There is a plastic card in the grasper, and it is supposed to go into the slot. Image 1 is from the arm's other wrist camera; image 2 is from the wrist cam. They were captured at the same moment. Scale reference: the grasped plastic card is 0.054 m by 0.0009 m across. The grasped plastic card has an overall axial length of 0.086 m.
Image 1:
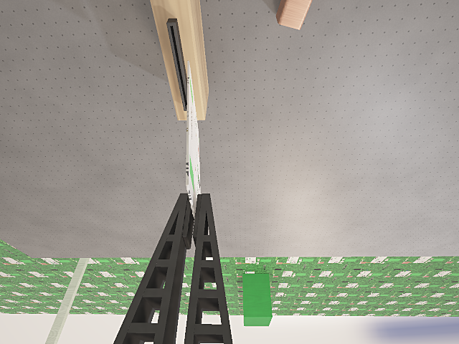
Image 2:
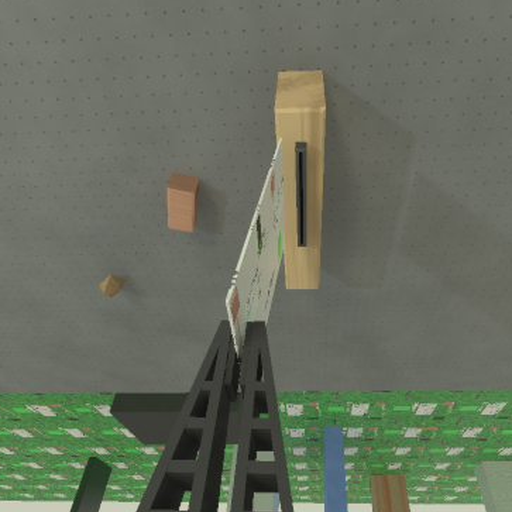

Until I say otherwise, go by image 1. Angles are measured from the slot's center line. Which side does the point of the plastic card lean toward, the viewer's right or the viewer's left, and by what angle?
The viewer's left, 7°

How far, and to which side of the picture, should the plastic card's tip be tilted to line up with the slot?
7° to the right

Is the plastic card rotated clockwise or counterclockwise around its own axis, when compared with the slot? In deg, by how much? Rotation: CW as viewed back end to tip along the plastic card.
1° clockwise

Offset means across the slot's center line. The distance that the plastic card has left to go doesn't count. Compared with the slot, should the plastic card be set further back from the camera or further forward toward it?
Further forward

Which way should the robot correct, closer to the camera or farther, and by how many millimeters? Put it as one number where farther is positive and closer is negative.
-9 mm

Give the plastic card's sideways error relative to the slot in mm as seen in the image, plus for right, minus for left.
+12 mm

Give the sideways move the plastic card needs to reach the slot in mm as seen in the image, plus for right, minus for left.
-12 mm
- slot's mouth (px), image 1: (180, 73)
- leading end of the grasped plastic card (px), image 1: (193, 101)
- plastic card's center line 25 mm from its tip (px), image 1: (194, 127)
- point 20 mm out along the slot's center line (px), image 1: (175, 90)
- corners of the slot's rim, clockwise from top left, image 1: (170, 27), (172, 27), (187, 108), (185, 108)
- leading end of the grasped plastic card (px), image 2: (282, 196)
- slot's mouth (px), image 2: (301, 204)
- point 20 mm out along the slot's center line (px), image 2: (301, 230)
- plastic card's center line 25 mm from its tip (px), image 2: (273, 231)
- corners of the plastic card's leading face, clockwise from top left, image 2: (280, 140), (282, 141), (284, 240), (282, 240)
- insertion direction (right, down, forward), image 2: [0.02, -0.76, 0.65]
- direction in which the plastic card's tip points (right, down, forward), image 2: [0.13, -0.73, 0.67]
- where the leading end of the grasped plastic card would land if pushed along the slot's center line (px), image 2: (283, 181)
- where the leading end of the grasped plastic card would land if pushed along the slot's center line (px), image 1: (195, 91)

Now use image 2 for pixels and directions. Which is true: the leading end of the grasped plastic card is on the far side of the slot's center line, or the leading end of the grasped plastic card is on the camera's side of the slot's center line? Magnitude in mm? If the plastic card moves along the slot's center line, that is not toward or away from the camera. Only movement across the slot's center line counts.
12 mm to the camera's side

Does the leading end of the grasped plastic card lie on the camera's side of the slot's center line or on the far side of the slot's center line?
camera's side
